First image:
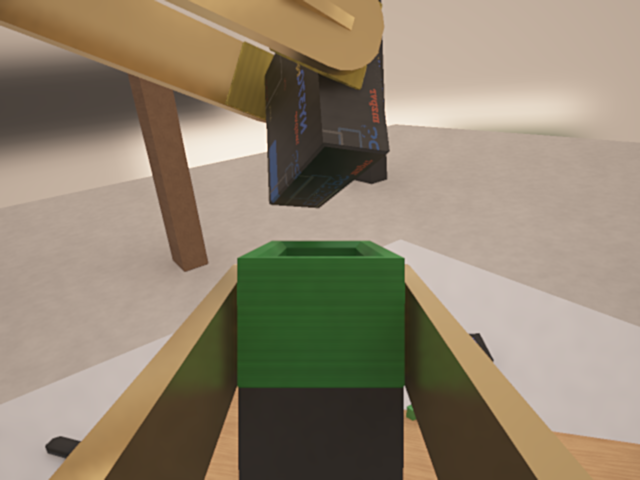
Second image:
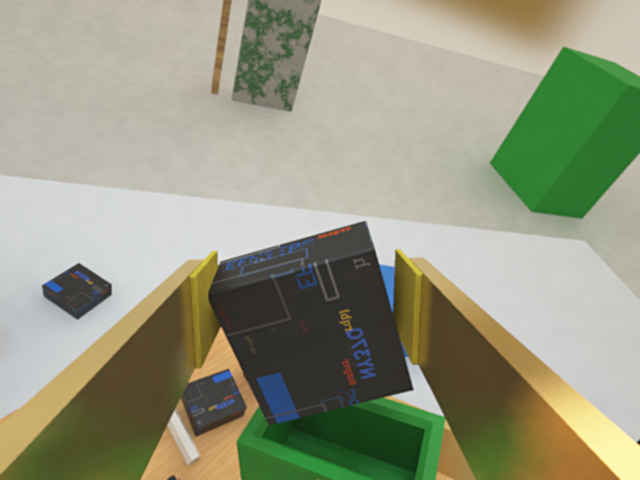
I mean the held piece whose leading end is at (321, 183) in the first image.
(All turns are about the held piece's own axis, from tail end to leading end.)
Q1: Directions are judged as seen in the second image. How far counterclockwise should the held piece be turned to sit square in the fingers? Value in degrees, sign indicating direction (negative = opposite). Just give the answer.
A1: +1

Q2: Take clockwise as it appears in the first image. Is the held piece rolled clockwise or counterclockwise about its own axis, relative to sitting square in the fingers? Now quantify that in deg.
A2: Counterclockwise, 1°
